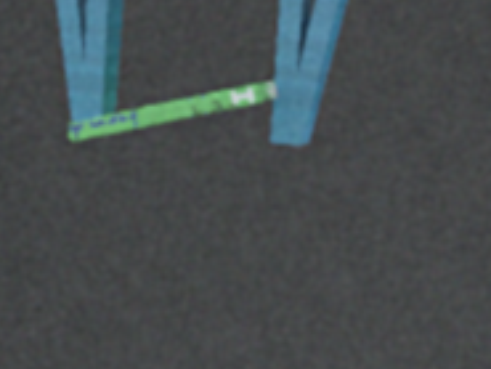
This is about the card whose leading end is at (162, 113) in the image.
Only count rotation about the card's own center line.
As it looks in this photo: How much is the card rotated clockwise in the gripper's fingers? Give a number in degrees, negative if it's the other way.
-16
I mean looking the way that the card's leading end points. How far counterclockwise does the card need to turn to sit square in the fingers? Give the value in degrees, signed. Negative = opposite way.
+16
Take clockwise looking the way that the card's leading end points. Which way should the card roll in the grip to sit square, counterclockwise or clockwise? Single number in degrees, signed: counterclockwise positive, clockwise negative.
+16
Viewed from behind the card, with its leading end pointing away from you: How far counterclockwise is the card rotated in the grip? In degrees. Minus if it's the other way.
-16
